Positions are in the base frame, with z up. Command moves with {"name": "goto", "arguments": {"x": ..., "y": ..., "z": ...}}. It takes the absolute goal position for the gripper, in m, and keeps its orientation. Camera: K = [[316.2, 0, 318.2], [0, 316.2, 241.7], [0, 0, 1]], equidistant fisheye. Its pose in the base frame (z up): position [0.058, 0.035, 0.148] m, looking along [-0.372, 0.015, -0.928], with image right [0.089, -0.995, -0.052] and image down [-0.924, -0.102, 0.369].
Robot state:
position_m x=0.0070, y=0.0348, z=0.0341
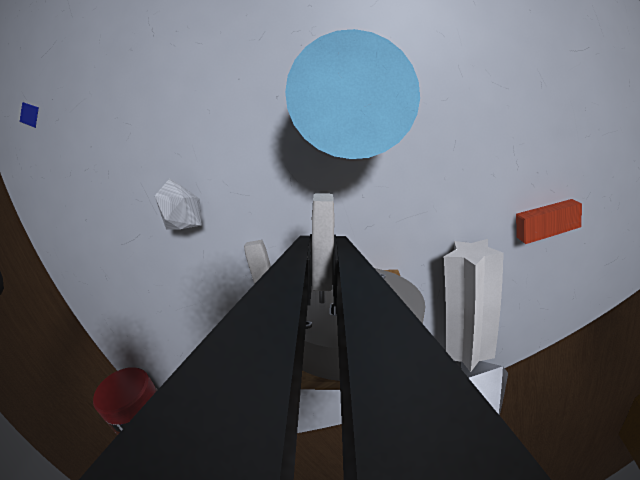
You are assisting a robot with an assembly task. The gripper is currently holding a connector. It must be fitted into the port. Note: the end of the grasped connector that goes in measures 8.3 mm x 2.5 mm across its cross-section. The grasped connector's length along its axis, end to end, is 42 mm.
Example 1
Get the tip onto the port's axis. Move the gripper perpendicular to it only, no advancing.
{"name": "goto", "arguments": {"x": 0.0076, "y": 0.0298, "z": 0.0328}}
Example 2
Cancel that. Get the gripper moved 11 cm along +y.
{"name": "goto", "arguments": {"x": 0.0070, "y": 0.1448, "z": 0.0341}}
